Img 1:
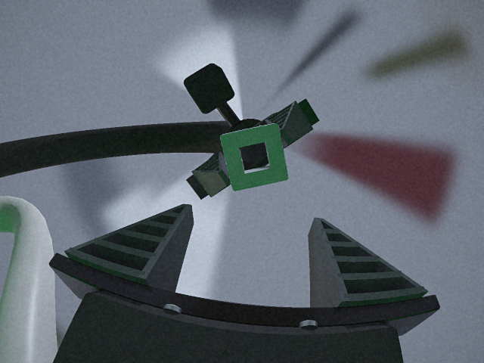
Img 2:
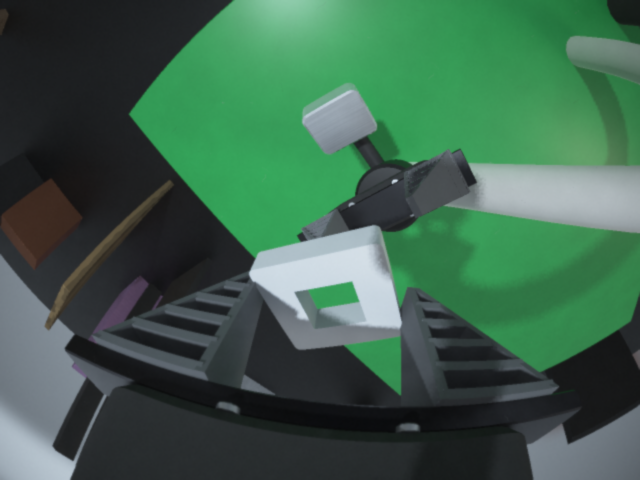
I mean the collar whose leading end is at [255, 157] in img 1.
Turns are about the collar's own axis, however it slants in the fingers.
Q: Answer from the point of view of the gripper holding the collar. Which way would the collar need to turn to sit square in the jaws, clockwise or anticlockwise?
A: clockwise
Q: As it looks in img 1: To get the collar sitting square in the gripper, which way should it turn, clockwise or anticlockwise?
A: anticlockwise
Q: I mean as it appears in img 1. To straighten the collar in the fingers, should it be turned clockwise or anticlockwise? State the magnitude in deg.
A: 22° anticlockwise
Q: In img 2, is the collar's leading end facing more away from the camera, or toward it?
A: away
